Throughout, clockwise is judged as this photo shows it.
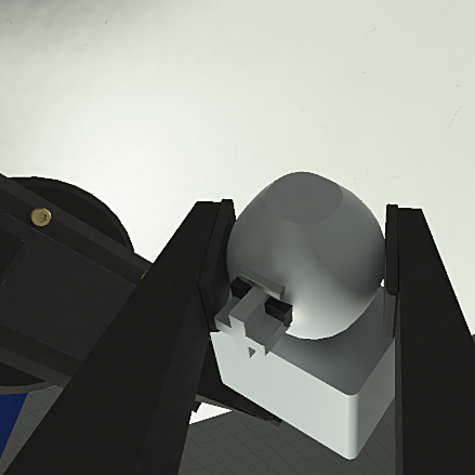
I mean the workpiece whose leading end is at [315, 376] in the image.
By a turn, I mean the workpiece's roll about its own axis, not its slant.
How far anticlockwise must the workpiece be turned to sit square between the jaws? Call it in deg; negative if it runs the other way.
30
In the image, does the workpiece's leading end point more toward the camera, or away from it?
away
